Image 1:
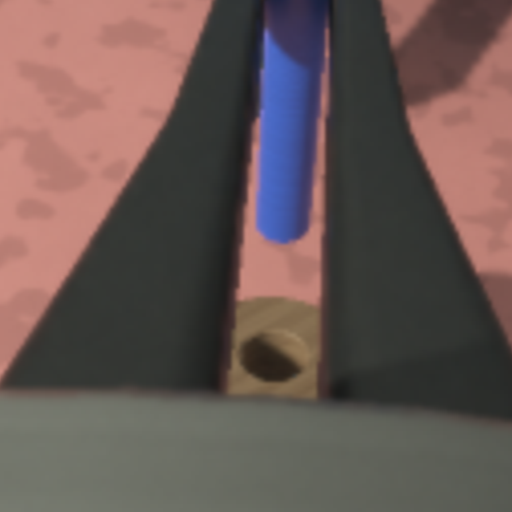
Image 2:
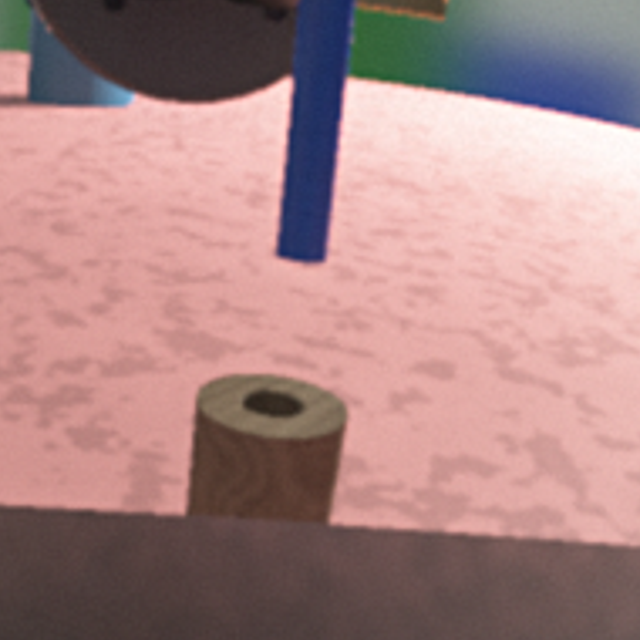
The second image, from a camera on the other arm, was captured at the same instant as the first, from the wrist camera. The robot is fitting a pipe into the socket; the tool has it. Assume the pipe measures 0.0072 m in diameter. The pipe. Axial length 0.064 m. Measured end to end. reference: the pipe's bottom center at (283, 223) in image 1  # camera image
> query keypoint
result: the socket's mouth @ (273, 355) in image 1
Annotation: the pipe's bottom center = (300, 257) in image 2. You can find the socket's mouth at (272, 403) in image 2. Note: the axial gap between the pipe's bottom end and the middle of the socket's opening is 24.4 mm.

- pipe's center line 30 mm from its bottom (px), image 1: (294, 62)
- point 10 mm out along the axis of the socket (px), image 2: (280, 342)
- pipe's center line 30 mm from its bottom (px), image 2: (323, 42)
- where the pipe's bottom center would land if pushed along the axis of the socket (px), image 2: (280, 416)
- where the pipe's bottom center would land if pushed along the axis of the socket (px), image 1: (275, 332)

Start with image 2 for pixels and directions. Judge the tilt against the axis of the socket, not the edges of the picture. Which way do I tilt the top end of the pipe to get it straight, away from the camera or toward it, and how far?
Toward the camera, 2.6 degrees

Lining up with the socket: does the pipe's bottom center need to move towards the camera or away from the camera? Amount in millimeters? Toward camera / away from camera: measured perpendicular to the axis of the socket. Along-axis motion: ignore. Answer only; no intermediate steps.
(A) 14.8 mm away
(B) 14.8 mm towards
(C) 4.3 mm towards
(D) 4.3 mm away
D

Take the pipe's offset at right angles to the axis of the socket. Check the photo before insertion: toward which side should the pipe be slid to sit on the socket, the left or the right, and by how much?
The left, 1.4 mm

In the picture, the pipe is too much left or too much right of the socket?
Too much right
